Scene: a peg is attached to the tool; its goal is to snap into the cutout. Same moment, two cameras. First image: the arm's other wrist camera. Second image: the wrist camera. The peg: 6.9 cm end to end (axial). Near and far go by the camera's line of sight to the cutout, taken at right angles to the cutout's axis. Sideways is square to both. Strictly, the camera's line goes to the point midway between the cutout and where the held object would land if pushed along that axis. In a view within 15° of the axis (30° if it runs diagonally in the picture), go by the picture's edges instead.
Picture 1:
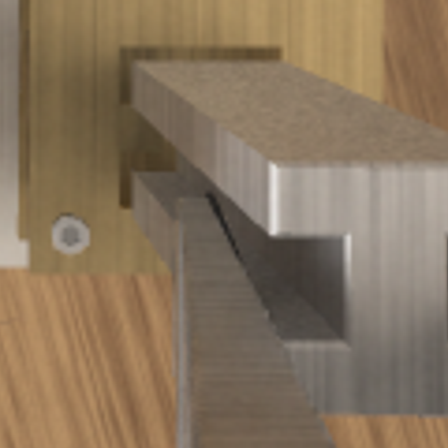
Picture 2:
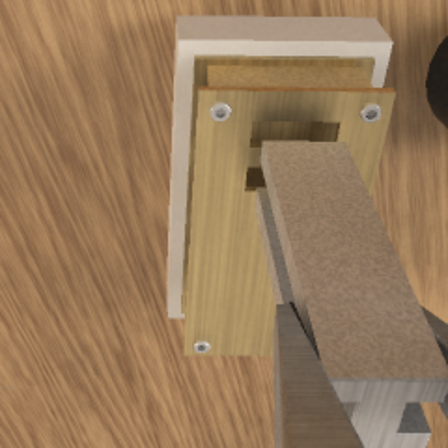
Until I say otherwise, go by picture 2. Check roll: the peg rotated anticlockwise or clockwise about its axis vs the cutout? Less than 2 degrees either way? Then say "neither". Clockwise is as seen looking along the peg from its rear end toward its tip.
neither
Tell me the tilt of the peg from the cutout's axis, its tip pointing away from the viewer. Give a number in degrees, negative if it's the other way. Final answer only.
0
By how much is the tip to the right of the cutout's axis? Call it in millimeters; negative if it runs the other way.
0.5
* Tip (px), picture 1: (208, 138)
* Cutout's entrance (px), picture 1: (200, 128)
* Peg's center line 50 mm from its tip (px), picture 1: (325, 232)
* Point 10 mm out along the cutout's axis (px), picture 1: (217, 141)
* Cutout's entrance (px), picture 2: (291, 157)
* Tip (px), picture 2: (298, 173)
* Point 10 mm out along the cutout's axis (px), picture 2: (298, 180)
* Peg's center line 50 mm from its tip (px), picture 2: (348, 330)
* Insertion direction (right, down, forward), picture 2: [0.00, -0.54, 0.84]
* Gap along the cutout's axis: 7.3 mm
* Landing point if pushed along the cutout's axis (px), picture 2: (293, 157)
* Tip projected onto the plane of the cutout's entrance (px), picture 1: (197, 129)
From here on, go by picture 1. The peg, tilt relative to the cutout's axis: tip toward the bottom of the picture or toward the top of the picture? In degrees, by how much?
0 degrees
